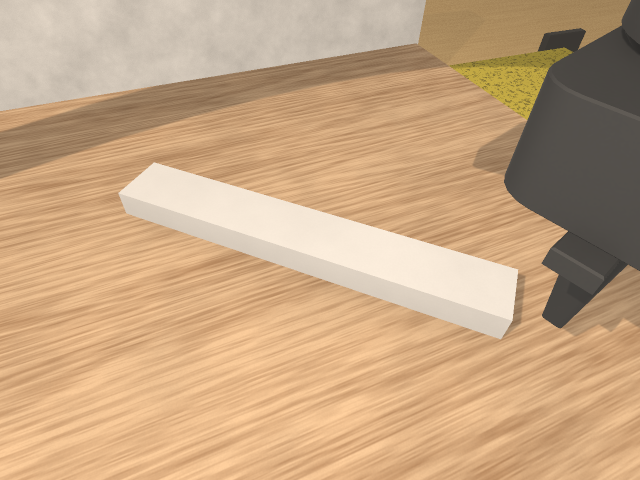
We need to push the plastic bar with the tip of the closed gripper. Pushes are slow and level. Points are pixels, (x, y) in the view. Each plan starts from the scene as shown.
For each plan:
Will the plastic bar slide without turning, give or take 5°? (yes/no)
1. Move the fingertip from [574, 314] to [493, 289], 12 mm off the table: yes
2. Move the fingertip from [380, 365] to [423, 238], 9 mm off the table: no
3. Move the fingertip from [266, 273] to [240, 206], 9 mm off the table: no
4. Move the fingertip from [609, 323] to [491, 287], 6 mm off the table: yes
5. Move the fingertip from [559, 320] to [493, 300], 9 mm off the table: yes
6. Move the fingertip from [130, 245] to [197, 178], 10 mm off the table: no
